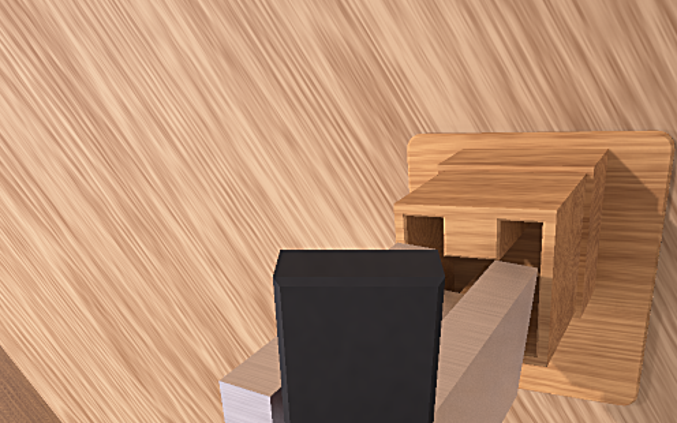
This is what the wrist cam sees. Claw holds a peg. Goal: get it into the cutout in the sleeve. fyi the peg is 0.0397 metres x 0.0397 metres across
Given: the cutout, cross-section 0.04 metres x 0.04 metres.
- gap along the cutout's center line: 12.0 mm
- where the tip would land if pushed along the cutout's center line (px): (472, 303)
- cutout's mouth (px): (470, 286)
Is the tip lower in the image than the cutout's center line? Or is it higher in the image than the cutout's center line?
lower
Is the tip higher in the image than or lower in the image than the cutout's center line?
lower
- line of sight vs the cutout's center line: 29.1 degrees
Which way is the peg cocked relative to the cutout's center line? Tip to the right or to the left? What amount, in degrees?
0.0 degrees
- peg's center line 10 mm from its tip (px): (445, 335)
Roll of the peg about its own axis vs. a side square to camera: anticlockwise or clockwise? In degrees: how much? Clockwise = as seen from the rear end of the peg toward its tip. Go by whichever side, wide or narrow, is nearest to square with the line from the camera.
anticlockwise, 30.2 degrees
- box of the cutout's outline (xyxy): [406, 216, 542, 353]
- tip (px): (458, 320)
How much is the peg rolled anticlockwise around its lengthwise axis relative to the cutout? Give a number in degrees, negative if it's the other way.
-6.1
